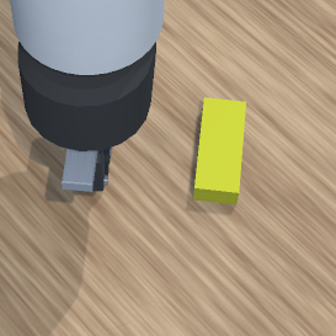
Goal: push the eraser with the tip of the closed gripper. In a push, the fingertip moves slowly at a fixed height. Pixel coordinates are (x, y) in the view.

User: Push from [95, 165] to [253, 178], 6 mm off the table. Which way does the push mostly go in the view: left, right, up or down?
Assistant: right

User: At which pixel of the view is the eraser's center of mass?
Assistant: [220, 150]

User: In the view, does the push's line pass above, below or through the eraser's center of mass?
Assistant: Below it

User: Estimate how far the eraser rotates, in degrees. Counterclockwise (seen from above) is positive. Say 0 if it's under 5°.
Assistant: 54
